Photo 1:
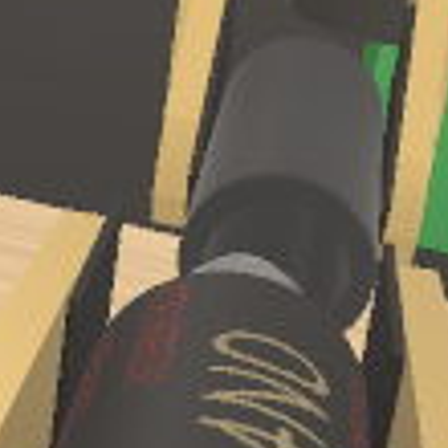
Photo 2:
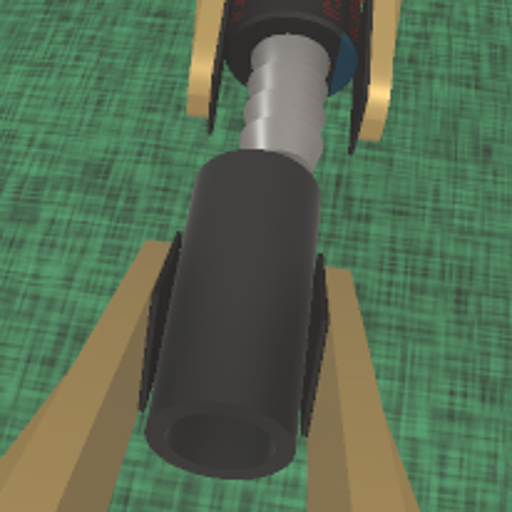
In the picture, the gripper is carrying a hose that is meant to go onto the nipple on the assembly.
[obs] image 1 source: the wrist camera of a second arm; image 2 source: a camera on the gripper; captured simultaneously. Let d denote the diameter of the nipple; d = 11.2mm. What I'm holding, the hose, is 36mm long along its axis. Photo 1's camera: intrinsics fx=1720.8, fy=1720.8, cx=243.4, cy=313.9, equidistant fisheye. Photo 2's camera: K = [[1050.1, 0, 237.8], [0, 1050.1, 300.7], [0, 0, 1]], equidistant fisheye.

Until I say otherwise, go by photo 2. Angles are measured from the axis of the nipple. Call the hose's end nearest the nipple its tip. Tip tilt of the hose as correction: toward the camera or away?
As correction, the tip should be tilted 8° toward the camera.

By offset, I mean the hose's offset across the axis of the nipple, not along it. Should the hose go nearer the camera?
No

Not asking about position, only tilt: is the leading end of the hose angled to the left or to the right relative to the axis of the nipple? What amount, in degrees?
Right, 1°
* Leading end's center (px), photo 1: (276, 267)
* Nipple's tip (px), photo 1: (240, 308)
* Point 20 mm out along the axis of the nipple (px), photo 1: (252, 235)
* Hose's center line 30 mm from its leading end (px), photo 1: (299, 136)
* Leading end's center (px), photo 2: (257, 193)
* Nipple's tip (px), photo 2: (278, 170)
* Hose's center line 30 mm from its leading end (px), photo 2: (227, 393)
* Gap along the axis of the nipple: 5.5 mm
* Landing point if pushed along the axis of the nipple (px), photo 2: (261, 158)
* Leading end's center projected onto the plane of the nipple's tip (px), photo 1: (274, 288)

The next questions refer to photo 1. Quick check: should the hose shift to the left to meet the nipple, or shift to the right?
It should shift to the left.

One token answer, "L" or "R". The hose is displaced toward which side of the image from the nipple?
R
